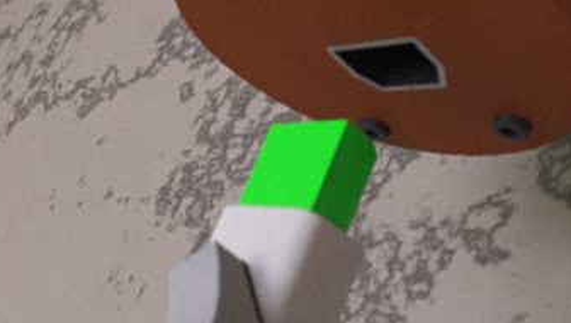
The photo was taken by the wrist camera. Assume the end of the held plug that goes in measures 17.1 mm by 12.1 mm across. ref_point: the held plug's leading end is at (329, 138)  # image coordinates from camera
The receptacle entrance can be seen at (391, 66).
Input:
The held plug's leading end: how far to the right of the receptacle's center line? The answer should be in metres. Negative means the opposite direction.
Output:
-0.0042
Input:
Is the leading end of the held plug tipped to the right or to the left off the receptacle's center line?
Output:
left
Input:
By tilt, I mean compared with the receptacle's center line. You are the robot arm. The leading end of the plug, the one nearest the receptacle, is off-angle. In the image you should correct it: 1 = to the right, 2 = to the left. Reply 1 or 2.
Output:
1
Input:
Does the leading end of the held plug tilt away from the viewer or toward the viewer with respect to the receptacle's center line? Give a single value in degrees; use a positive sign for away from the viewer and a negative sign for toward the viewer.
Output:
0
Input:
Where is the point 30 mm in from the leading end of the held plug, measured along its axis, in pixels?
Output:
(265, 294)
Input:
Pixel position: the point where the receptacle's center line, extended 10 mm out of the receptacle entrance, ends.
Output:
(368, 114)
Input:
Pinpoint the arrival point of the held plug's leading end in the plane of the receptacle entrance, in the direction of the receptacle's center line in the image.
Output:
(368, 58)
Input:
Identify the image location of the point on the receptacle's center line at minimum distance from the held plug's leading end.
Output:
(353, 147)
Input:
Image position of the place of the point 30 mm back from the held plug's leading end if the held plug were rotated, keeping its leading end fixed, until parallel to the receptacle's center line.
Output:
(258, 290)
